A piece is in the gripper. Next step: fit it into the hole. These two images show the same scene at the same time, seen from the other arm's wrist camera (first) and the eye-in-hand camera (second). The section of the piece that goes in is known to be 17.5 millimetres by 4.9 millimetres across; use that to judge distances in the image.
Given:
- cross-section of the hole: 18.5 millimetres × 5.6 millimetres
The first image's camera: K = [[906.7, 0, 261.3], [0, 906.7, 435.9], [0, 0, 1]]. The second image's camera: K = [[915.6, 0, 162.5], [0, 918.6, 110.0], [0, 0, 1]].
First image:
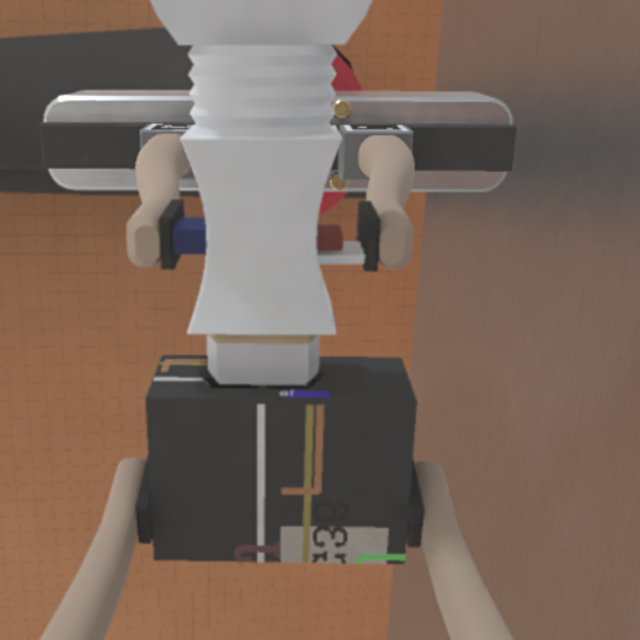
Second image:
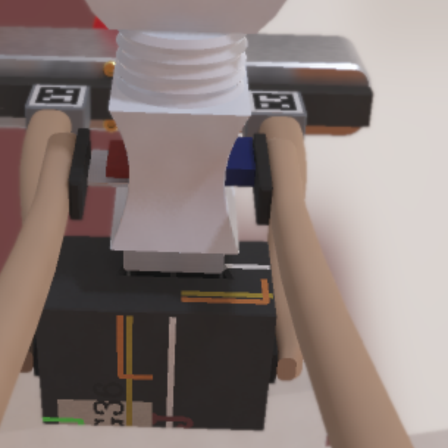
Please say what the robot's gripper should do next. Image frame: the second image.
It's lined up and straight, so slide it straight in.
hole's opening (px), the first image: [260, 380]
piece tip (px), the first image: [263, 379]
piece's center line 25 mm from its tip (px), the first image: [262, 217]
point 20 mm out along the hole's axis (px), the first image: [261, 252]
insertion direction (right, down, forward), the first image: [0.00, 0.91, 0.41]
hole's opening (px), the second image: [175, 263]
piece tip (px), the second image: [173, 263]
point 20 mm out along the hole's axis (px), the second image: [178, 171]
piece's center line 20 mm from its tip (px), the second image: [176, 170]
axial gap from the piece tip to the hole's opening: 0.2 mm
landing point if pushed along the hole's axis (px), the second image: [173, 263]
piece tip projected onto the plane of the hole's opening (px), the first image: [263, 380]
